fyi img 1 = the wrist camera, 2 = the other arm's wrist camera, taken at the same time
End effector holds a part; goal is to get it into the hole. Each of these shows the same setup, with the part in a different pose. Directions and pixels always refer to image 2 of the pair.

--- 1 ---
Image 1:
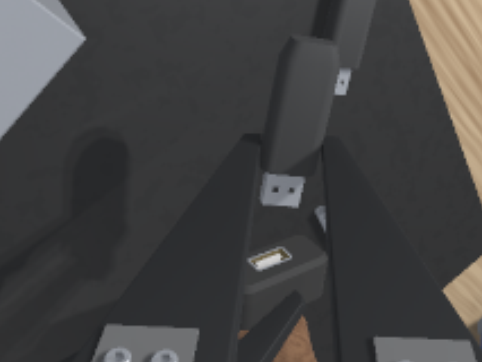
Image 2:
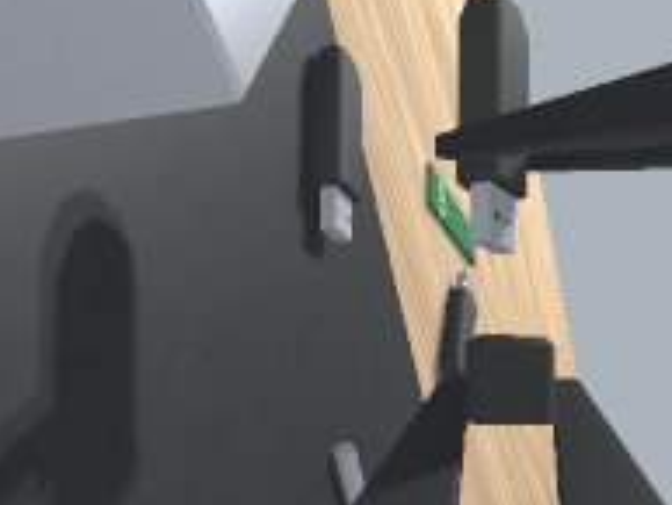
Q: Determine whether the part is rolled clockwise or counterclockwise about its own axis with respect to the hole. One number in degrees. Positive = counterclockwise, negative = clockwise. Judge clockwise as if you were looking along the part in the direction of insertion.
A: -25.8

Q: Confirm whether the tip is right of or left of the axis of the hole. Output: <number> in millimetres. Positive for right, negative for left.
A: -3

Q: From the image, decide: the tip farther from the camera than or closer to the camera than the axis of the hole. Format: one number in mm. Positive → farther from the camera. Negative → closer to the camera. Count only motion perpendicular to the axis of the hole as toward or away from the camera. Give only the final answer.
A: 3

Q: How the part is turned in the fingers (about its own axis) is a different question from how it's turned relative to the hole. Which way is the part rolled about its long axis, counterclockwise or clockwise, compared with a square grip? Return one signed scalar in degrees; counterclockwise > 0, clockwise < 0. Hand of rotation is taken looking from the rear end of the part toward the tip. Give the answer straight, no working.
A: 13.4

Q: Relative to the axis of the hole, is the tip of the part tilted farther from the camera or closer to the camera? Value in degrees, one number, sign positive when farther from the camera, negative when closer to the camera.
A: -6.6
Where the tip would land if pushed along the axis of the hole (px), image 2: [491, 339]
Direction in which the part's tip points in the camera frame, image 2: [-0.01, 0.99, -0.16]
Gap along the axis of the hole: 19 mm

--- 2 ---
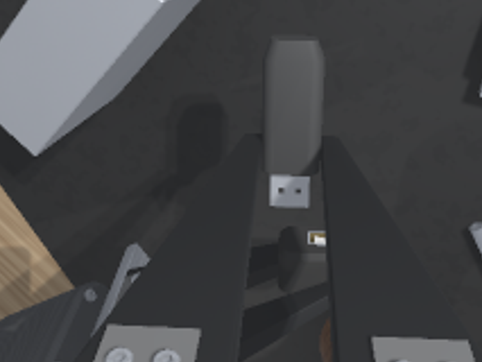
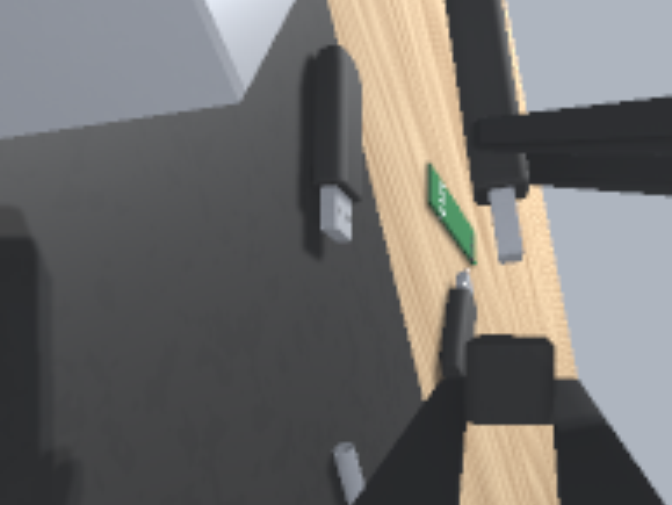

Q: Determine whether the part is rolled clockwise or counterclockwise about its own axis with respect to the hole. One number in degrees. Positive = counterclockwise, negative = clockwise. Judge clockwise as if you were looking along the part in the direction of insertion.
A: 0.0

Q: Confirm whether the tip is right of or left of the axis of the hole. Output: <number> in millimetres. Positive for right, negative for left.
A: 1

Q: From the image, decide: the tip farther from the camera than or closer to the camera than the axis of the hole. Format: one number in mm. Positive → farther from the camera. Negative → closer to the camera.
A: -13

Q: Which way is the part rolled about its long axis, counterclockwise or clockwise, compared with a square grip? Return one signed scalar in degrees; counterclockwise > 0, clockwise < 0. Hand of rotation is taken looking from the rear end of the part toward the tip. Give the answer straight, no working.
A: 0.0

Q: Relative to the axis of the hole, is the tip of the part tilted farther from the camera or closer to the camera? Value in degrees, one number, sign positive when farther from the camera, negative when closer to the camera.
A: -0.1
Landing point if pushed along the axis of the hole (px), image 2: [510, 335]
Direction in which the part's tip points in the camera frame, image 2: [0.14, 0.99, -0.06]
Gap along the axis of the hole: 14 mm

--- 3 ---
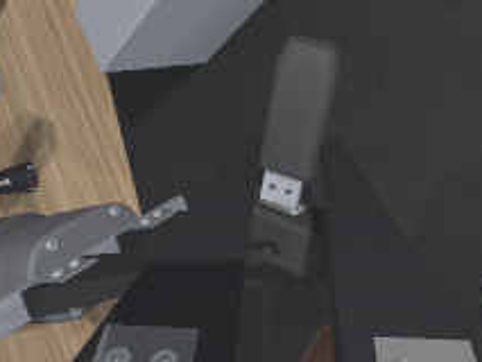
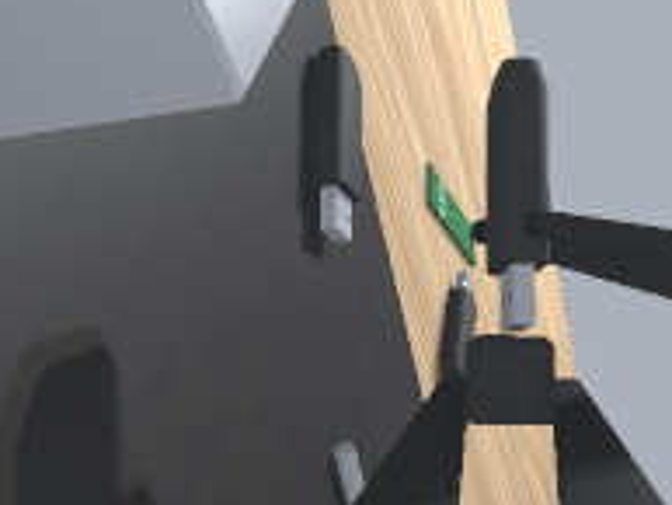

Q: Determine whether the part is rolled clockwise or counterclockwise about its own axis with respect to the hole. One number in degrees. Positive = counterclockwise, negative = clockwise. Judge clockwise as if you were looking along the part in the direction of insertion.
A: 13.3

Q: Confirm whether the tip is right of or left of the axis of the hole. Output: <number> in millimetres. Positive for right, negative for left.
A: 2

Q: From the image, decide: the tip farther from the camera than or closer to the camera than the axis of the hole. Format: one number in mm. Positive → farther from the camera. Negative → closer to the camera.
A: 0

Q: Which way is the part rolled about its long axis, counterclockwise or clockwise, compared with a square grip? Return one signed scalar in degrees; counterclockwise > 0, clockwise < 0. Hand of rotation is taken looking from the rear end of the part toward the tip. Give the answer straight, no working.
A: -15.8

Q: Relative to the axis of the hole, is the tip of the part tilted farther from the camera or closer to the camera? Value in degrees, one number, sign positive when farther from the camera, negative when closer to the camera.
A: -4.8
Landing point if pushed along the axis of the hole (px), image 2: [516, 338]
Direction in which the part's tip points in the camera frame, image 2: [0.00, 0.99, -0.13]
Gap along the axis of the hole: 2 mm

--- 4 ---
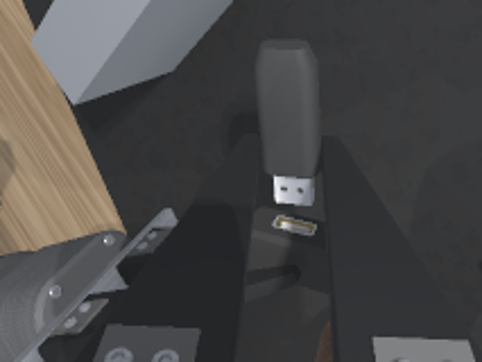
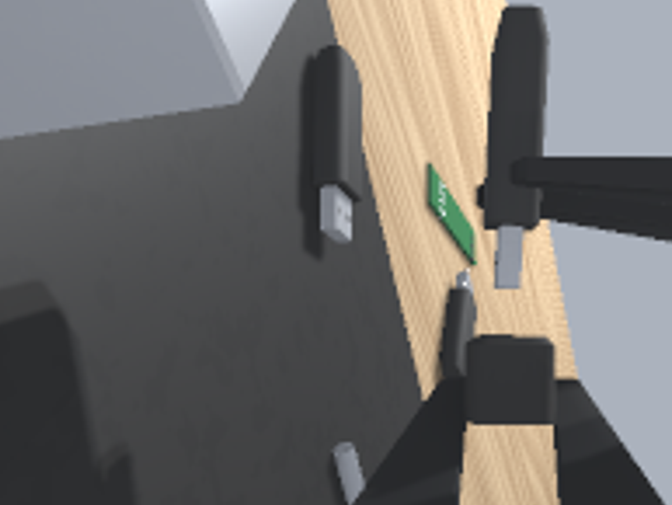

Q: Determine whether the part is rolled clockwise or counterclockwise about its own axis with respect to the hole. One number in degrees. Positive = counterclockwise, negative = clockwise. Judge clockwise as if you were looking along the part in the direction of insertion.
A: 4.9

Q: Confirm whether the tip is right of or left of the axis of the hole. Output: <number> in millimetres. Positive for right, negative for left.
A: 0

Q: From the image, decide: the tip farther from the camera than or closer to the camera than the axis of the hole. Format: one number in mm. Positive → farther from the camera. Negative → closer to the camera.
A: 0

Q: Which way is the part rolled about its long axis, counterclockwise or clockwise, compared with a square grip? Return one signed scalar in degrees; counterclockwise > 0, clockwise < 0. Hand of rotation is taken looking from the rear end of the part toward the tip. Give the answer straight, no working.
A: -14.4

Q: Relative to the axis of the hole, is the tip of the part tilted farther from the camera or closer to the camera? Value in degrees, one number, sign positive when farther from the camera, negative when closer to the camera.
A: 4.6
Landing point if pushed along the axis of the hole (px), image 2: [506, 338]
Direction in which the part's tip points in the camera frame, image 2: [-0.05, 1.00, 0.03]
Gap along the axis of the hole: 10 mm

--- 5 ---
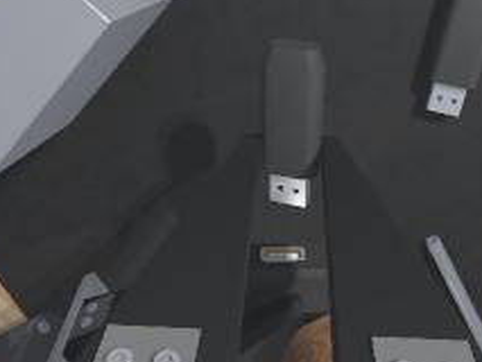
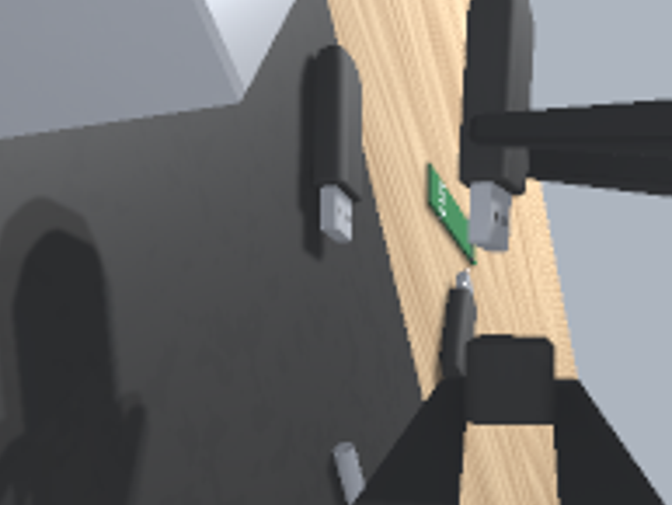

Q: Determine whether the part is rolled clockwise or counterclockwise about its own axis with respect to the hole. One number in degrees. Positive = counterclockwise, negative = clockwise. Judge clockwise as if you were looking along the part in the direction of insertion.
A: -19.1

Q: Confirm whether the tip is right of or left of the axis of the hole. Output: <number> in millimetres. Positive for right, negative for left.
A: -4

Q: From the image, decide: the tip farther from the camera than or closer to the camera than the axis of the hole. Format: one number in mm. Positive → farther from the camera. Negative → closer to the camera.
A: 2

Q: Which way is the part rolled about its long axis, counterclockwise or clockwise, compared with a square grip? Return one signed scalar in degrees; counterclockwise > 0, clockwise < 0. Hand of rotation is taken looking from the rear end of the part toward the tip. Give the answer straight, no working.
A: -15.7

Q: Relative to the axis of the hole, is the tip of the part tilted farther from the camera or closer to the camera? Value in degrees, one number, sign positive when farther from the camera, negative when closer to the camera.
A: -0.3
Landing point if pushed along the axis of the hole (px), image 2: [487, 338]
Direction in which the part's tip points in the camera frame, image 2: [-0.06, 1.00, -0.05]
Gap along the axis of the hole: 18 mm
